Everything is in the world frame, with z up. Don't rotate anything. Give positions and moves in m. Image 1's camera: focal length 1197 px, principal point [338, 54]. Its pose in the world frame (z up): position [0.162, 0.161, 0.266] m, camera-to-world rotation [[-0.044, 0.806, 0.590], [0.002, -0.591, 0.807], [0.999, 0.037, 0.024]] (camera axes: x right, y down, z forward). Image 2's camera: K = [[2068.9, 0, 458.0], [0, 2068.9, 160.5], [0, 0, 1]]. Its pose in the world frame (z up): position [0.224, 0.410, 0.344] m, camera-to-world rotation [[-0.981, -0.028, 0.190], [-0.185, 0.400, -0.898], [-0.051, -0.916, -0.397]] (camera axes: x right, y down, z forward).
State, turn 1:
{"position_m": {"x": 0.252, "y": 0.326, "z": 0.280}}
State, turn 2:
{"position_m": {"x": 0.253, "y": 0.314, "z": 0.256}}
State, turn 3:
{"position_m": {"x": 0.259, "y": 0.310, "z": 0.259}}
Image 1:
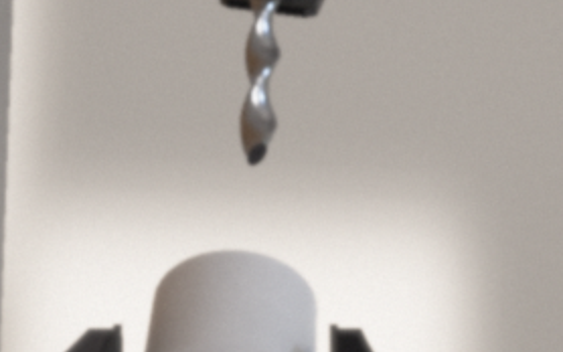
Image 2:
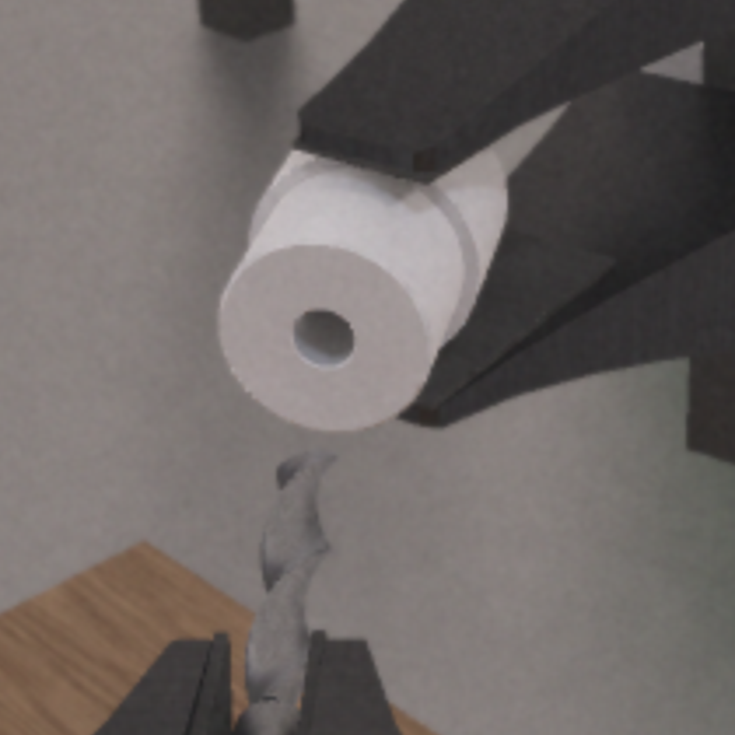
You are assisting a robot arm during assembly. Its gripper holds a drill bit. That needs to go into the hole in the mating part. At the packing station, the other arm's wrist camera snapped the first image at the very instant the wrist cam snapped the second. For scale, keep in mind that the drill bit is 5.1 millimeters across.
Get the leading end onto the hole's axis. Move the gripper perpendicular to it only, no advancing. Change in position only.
{"x": 0.004, "y": 0.000, "z": -0.001}
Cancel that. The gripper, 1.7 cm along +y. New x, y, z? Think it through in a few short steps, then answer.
Now at {"x": 0.259, "y": 0.310, "z": 0.259}
Move by {"x": 0.000, "y": 0.017, "z": 0.000}
x: 0.259 + 0.000 = 0.259
y: 0.310 + 0.017 = 0.327
z: 0.259 + 0.000 = 0.259
=> {"x": 0.259, "y": 0.327, "z": 0.259}
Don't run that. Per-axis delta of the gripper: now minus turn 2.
{"x": 0.006, "y": -0.004, "z": 0.003}
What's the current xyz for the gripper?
{"x": 0.259, "y": 0.310, "z": 0.259}
